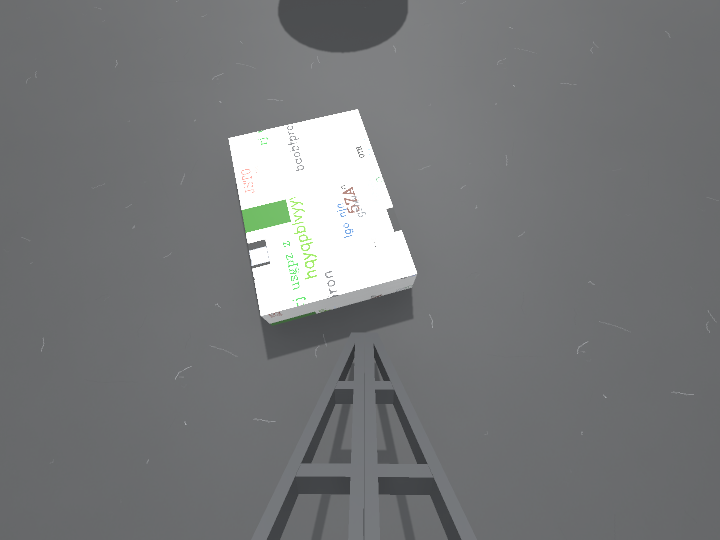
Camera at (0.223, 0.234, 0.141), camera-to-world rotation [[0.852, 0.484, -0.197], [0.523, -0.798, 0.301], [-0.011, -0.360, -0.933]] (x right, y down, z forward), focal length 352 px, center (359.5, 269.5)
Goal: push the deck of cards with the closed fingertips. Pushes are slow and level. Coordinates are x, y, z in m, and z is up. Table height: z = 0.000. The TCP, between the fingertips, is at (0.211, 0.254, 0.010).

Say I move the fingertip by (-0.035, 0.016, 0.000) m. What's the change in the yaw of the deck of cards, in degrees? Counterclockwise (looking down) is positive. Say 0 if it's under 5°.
-12
